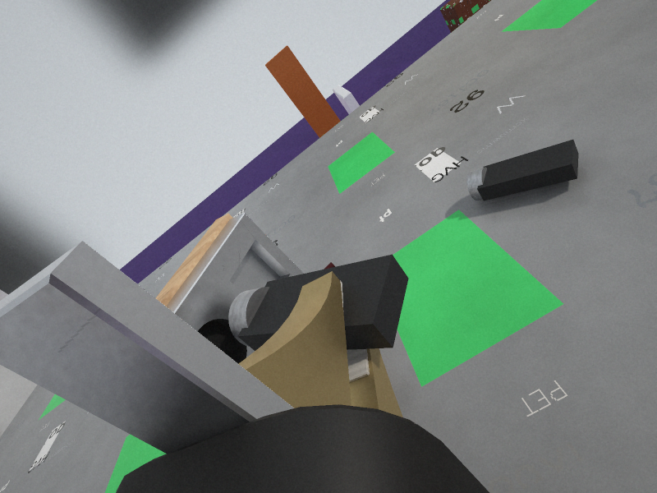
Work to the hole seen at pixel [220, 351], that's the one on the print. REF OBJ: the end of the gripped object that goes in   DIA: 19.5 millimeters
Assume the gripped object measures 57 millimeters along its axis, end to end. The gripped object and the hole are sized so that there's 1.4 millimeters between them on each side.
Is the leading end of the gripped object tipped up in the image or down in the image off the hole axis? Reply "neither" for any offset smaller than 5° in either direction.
neither
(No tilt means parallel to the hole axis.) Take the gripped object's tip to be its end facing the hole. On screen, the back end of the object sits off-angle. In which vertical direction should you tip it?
Up
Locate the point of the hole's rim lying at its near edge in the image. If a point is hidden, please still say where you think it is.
(190, 356)
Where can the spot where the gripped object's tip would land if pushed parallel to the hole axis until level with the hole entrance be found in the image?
(235, 320)
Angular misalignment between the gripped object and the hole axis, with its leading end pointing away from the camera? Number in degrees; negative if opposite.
-3
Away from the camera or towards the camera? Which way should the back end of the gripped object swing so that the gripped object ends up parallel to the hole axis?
towards
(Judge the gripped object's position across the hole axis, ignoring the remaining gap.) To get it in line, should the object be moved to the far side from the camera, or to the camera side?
To the camera side, 7 mm.
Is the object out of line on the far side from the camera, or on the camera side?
On the far side from the camera, 7 mm.
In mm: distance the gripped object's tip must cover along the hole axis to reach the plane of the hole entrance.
9 mm
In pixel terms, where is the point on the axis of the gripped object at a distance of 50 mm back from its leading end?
(370, 301)
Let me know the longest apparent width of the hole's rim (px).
66 px
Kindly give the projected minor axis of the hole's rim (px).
56 px
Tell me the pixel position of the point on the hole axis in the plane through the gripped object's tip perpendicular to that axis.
(235, 349)
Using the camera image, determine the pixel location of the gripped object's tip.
(250, 318)
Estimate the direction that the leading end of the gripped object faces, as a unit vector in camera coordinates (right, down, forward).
[-0.78, 0.20, 0.60]
